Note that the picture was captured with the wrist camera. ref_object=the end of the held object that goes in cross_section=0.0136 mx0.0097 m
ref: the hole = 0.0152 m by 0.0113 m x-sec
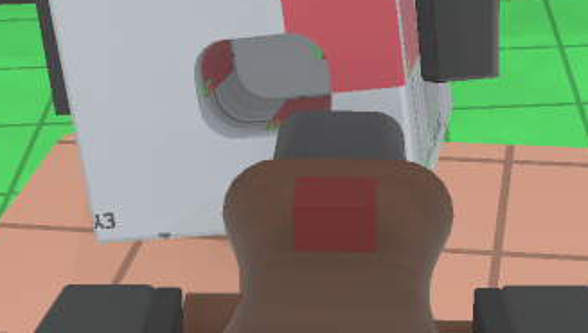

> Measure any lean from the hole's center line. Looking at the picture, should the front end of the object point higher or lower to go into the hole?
lower
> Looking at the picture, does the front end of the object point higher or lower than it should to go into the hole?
higher
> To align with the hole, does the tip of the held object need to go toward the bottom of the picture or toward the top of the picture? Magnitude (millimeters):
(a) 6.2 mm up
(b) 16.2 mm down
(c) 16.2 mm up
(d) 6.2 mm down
a
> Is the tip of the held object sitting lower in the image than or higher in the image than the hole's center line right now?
Lower
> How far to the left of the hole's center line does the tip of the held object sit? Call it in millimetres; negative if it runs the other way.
-9.2
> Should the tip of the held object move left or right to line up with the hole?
Left
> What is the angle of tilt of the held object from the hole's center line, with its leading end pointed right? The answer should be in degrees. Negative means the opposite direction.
-8
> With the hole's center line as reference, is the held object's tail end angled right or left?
Right
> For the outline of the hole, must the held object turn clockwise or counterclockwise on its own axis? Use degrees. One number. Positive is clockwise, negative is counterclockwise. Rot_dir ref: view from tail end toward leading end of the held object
-8
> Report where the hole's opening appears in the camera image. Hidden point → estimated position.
(262, 86)
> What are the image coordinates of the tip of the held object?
(340, 152)
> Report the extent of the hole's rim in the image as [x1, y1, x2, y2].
[194, 33, 331, 138]
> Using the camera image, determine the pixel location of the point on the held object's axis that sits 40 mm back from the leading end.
(333, 313)
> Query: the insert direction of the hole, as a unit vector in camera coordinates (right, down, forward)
[0.15, -0.32, 0.94]
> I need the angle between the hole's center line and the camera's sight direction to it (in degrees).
18°
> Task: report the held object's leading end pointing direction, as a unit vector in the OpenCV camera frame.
[0.02, -0.35, 0.94]
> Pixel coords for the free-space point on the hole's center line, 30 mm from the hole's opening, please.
(192, 167)
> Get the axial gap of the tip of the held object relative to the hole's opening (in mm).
3.0 mm
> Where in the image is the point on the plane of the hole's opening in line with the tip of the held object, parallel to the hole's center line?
(344, 144)
